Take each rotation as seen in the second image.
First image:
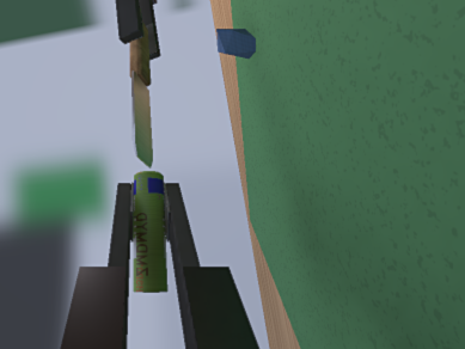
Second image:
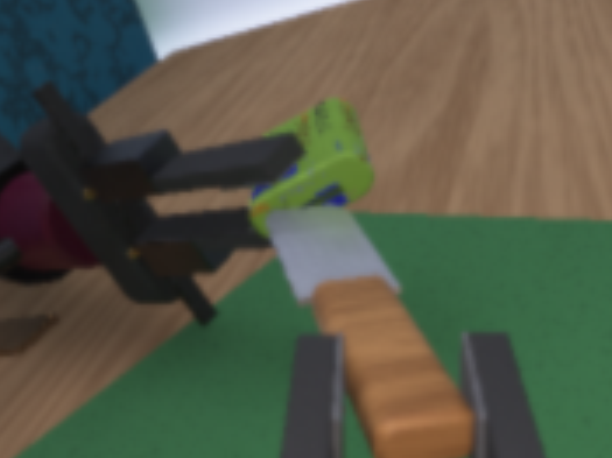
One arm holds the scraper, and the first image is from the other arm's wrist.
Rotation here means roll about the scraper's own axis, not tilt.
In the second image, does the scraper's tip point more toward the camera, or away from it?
Away
